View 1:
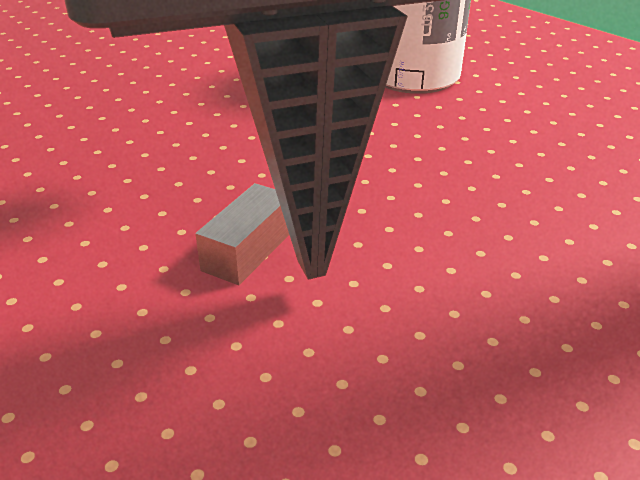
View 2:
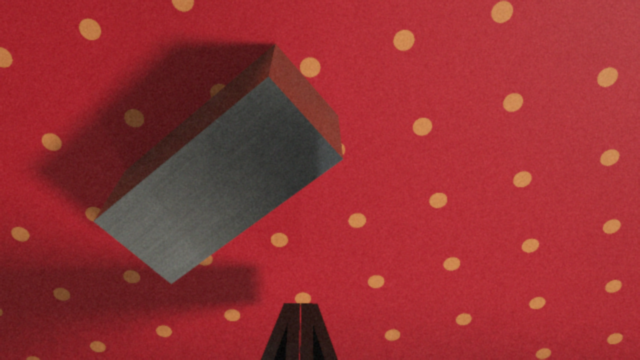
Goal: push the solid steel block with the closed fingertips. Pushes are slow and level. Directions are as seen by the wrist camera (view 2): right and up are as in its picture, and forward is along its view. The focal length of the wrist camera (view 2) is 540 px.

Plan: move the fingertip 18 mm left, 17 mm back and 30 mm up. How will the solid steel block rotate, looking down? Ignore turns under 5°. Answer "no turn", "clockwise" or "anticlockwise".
clockwise

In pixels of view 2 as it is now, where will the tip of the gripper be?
(211, 199)

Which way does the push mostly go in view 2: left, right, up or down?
up

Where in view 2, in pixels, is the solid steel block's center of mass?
(222, 165)
